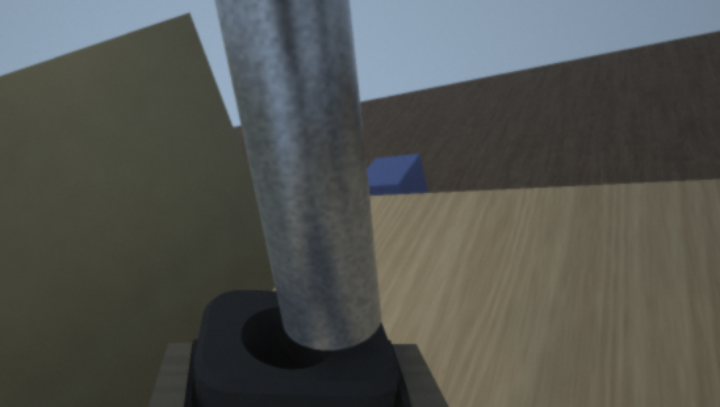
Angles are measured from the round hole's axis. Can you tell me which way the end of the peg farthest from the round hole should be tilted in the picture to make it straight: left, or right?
Right
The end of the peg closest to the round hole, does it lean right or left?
It leans right.
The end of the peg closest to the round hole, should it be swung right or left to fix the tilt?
It should be swung left.
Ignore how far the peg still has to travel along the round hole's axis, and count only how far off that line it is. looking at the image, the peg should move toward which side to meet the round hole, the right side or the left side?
the left side
